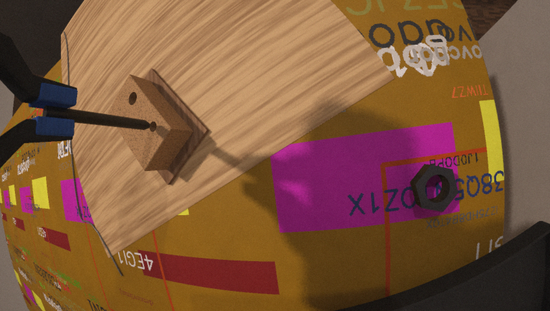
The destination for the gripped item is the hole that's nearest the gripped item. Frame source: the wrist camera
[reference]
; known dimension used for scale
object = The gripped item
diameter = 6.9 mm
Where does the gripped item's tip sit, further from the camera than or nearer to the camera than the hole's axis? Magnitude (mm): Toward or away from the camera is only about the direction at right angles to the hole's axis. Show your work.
Tip at (148, 125), hole at (152, 126)
Gap along the axis ≈ 5.5 mm
Pushed straight in, it lands at (153, 126)
Its miss has a component of 0.8 px nearer to the camera
Scale that way ≈ 0.93 px/mm
Offset = 0.8 / 0.93 = 0.9 mm
Final answer: 0.9 mm nearer
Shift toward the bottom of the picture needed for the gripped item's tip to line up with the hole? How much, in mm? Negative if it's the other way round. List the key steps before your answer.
Tip at (148, 125), hole at (152, 126)
Gap along the axis ≈ 5.5 mm
Pushed straight in, it lands at (153, 126)
Its miss has a component of 0.3 px toward the top of the picture
Scale that way ≈ 1.4 px/mm
Offset = 0.3 / 1.4 = 0.2 mm
Final answer: 0.2
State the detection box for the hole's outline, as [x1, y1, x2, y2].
[149, 121, 156, 131]
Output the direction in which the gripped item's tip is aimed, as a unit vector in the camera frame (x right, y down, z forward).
[0.29, 0.00, 0.96]
